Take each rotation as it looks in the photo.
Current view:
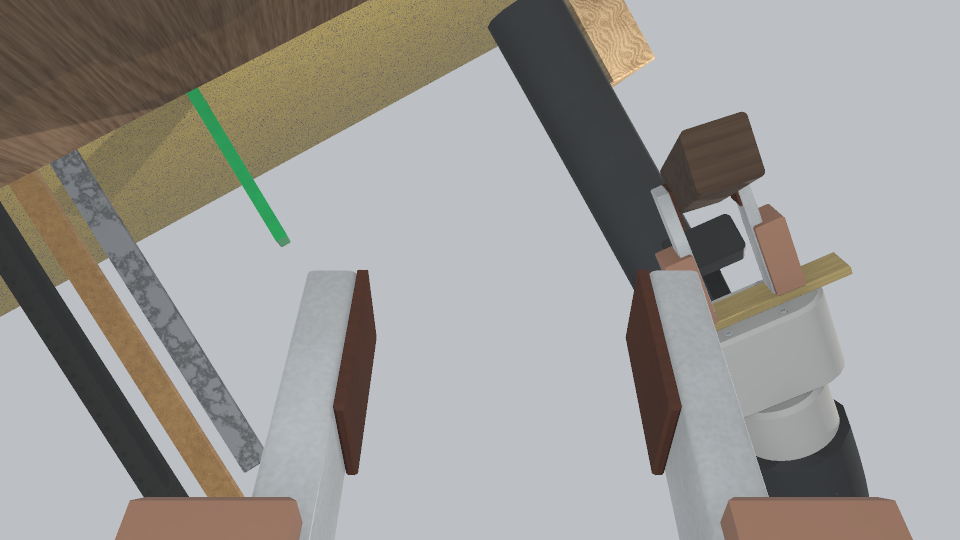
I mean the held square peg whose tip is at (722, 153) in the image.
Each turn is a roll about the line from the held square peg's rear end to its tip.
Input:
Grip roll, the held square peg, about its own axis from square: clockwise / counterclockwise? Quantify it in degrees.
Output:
Clockwise, 7 degrees
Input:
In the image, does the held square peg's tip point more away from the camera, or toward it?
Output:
Toward
